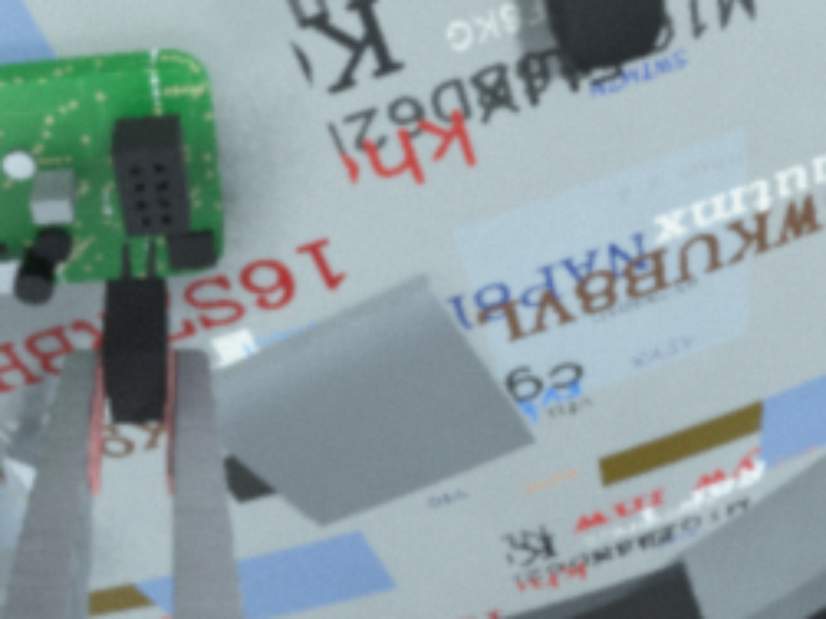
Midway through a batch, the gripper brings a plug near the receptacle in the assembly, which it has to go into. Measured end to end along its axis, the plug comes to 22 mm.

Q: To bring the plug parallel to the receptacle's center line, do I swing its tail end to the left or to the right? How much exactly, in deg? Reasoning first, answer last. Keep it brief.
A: Tip at [141, 271]
20 mm back along its center line: [137, 378]
If it were straight, that would be at [135, 378]
The difference has a component of 1.3 px to the right
At about 7.8 px/mm, that's 1.3 / 7.8 = 0.2 mm
Its tail end leans asin(0.2 / 20) = 1° that way, so its tip points to the left
So: left, 1°

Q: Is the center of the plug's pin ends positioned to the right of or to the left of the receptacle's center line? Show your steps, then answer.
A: Tip at [141, 271], receptacle at [151, 196]
Gap along the axis ≈ 17.7 mm
Pushed straight in, it lands at [145, 193]
Its miss has a component of 6.2 px to the left
Scale that way ≈ 6.32 px/mm
Offset = 6.2 / 6.32 = 1.0 mm
So: left

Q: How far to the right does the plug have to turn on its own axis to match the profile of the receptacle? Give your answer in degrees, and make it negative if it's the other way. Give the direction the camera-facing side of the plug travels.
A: -5

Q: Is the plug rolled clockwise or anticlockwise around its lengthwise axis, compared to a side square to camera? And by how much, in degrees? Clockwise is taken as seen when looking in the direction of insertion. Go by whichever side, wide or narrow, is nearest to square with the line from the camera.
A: anticlockwise, 5°

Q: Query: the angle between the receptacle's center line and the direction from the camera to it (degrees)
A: 39°

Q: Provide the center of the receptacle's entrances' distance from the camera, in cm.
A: 14.7 cm

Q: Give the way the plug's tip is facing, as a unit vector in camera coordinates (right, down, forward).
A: [-0.06, -0.64, 0.77]

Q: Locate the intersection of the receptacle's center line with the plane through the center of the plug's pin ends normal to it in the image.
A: [147, 273]
